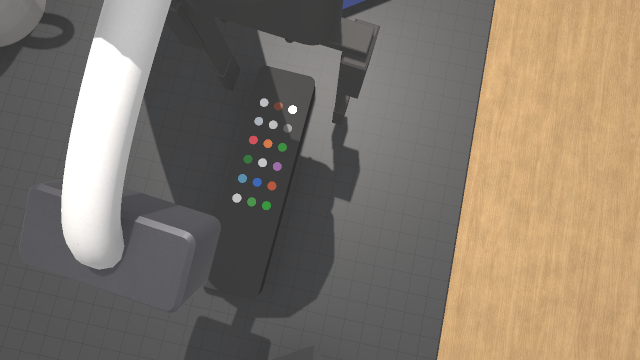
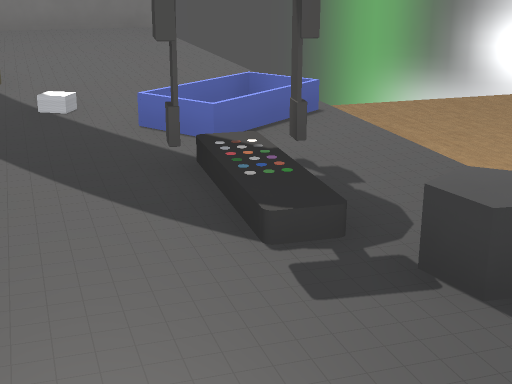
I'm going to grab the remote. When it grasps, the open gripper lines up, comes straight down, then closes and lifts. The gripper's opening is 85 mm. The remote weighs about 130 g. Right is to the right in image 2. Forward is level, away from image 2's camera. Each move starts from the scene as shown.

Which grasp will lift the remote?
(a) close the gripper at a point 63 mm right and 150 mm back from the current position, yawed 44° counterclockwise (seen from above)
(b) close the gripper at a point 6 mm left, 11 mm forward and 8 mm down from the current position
(b)
